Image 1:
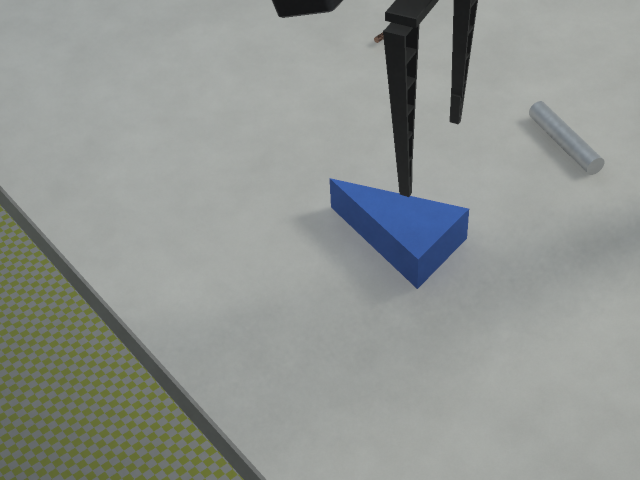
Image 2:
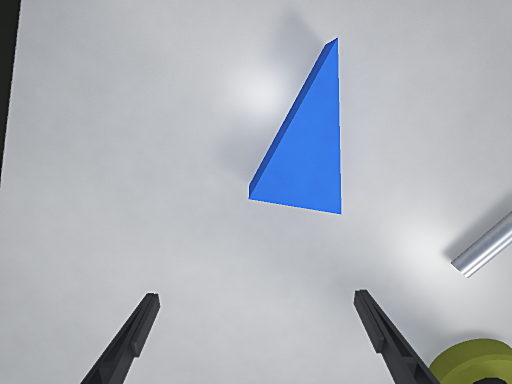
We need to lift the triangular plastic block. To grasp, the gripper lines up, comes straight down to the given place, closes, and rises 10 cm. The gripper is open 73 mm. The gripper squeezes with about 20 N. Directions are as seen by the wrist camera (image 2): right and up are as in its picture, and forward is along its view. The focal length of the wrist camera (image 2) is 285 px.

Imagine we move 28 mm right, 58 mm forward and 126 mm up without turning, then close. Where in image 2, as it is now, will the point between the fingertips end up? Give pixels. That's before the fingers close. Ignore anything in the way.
[305, 43]

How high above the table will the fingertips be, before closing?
20 mm

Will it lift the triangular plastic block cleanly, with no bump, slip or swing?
Yes
